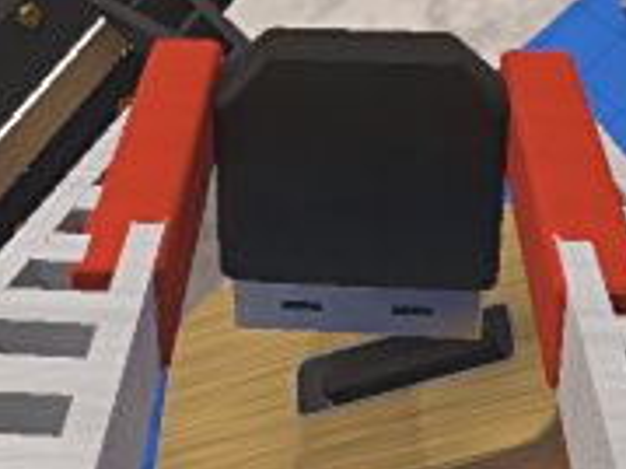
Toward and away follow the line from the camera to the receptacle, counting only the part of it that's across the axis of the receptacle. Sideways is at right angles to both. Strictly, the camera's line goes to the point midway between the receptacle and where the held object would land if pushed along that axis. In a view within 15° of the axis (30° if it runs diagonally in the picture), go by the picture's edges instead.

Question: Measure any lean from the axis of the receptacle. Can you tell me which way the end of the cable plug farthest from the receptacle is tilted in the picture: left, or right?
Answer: Right
